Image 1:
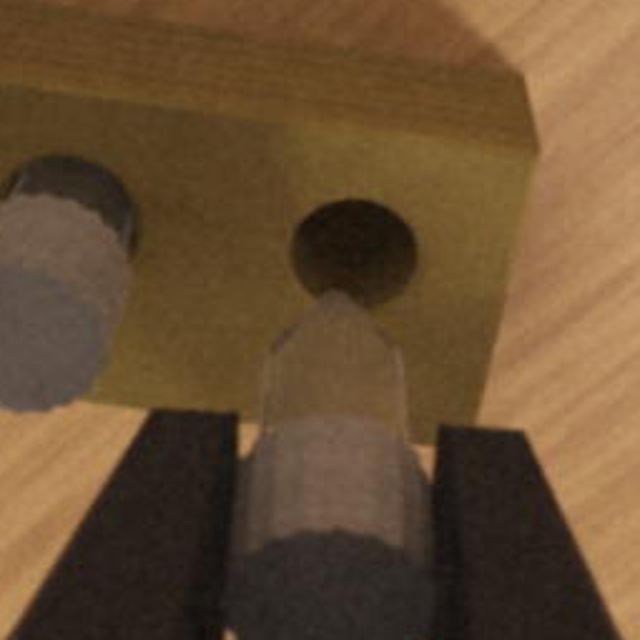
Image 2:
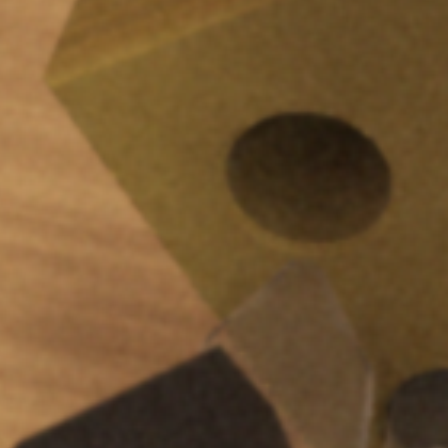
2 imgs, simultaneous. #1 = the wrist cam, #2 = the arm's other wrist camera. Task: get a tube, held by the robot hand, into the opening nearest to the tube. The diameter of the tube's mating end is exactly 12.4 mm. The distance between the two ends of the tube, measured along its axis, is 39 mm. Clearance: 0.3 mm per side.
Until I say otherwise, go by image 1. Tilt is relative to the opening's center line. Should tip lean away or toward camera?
away

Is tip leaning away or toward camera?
toward

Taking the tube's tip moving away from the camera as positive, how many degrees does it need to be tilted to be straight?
2°

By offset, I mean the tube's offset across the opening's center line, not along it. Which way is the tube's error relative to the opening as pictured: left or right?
Left

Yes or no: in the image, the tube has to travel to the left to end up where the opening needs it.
No

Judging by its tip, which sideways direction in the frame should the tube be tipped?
Right
